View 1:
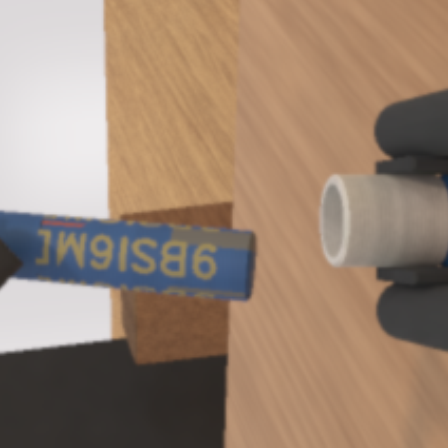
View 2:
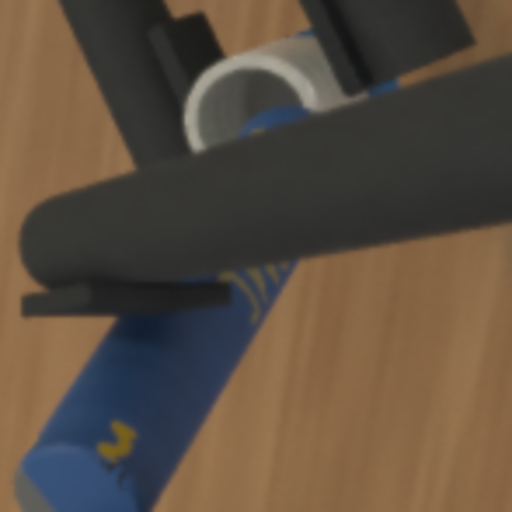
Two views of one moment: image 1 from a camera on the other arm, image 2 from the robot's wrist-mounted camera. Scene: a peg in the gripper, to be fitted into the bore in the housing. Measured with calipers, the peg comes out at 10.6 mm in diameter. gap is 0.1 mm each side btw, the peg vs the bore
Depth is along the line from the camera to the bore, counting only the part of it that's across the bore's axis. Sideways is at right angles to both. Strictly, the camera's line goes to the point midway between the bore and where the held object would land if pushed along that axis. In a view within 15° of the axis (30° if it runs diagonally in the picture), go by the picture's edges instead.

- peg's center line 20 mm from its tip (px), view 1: (119, 254)
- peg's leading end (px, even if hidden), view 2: (295, 152)
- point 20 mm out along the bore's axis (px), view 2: (171, 152)
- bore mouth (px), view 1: (332, 220)
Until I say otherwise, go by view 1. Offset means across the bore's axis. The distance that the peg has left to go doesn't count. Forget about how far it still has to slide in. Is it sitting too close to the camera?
No
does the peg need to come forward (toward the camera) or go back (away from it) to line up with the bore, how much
forward, 5 mm
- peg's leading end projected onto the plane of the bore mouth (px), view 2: (333, 134)
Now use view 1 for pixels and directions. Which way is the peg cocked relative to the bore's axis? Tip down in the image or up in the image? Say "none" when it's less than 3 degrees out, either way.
down
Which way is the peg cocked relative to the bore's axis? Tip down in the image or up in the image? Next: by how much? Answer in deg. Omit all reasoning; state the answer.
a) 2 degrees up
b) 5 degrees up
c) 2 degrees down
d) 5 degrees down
d
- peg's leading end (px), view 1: (252, 266)
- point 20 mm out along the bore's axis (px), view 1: (193, 221)
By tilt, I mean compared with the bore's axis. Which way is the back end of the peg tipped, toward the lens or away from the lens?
Away from the lens
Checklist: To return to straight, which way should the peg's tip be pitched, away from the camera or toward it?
The tip should be pitched 18° away from the camera.
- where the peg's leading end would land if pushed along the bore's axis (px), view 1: (323, 266)
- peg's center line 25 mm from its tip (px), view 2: (213, 282)
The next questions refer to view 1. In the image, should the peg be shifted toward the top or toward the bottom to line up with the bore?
Toward the top
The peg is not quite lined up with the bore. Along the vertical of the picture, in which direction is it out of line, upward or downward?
Downward
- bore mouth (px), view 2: (250, 119)
